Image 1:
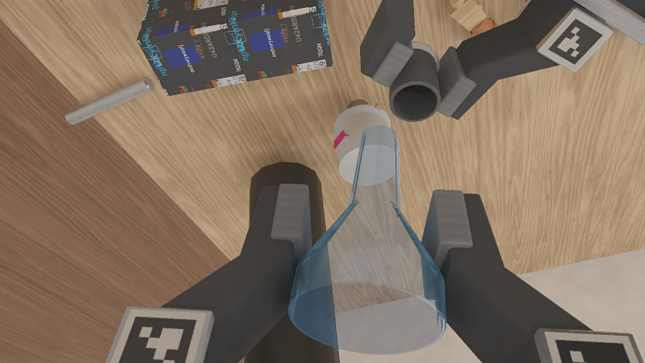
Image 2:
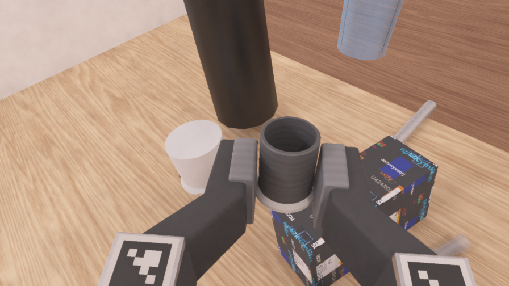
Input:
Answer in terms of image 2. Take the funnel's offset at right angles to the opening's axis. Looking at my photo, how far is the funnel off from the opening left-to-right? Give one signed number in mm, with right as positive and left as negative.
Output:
+15.2 mm
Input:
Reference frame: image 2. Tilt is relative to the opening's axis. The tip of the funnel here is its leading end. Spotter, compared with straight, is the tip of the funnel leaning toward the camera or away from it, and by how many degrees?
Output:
Toward the camera, 2.4°
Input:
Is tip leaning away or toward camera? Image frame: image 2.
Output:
toward
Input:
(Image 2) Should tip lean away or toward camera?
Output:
away
